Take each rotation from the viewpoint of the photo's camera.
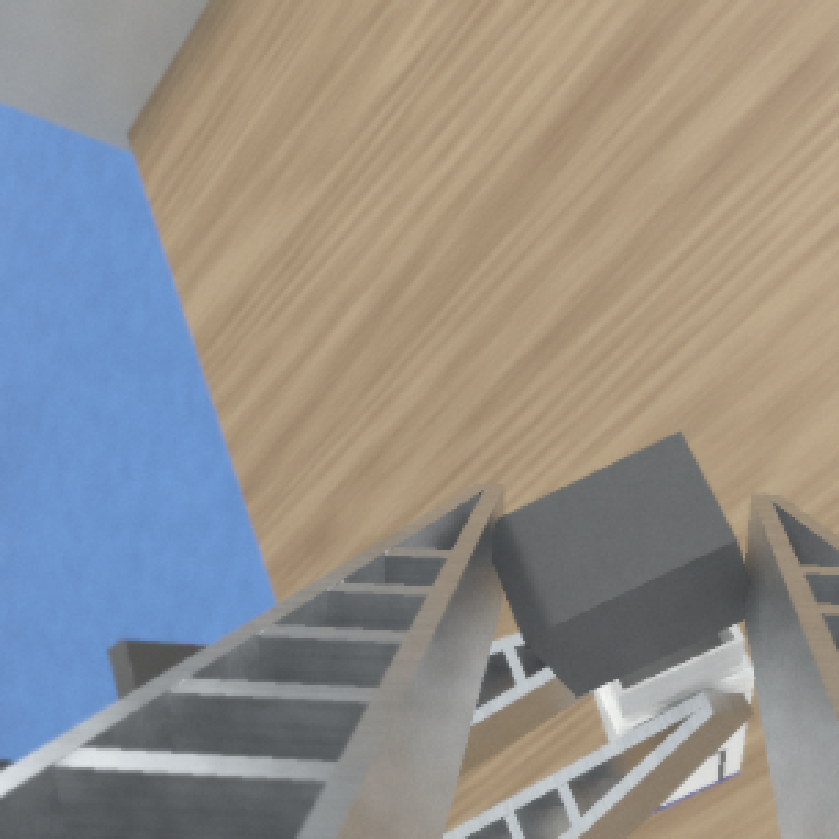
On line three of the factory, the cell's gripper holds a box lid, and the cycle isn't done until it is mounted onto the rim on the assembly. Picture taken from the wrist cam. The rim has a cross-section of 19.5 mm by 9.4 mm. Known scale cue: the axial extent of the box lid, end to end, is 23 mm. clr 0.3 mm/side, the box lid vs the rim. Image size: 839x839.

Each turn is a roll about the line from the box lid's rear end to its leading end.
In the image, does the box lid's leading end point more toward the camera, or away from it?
Away
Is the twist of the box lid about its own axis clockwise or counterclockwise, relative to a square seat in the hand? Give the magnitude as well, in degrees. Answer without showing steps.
Counterclockwise, 24.8°
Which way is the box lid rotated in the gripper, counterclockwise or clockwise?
Counterclockwise
